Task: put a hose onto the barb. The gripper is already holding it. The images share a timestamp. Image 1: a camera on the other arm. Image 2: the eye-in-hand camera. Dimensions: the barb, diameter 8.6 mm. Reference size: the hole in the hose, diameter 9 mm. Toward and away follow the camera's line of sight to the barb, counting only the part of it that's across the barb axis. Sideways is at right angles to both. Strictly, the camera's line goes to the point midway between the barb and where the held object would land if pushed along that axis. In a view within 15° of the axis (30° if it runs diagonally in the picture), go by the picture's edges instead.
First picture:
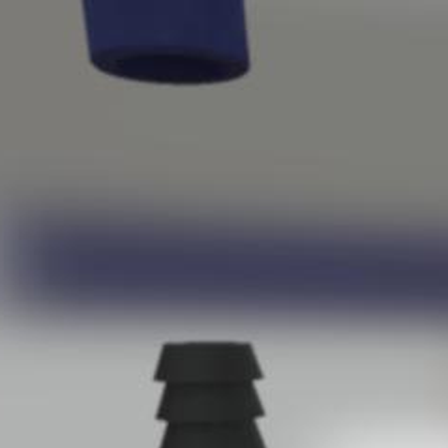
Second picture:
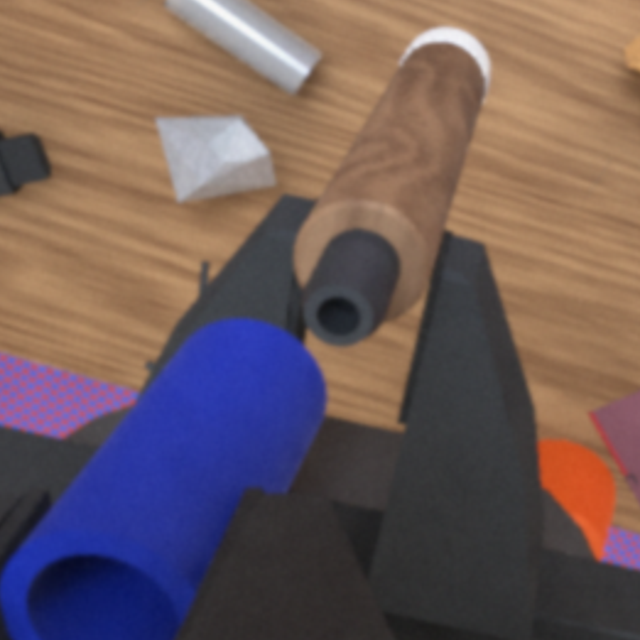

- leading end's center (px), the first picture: (172, 68)
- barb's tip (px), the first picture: (207, 343)
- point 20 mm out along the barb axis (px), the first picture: (194, 84)
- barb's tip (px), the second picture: (338, 316)
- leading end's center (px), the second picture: (251, 386)
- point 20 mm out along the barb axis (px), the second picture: (290, 424)
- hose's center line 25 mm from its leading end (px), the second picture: (114, 599)
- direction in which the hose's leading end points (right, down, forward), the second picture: [0.07, -0.40, 0.91]
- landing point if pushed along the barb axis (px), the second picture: (312, 271)
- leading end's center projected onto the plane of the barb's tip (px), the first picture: (187, 340)
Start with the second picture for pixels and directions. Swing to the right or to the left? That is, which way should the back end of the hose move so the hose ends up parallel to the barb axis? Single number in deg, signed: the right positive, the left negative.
3
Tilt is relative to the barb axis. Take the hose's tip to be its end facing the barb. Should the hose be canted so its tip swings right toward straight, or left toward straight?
Left
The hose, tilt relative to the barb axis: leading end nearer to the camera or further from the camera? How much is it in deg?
nearer, 2°
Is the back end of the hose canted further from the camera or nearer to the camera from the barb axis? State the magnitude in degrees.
further, 2°
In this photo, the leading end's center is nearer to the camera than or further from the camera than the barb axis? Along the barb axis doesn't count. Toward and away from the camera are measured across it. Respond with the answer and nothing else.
nearer
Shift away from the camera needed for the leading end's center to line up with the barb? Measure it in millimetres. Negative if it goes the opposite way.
3.2
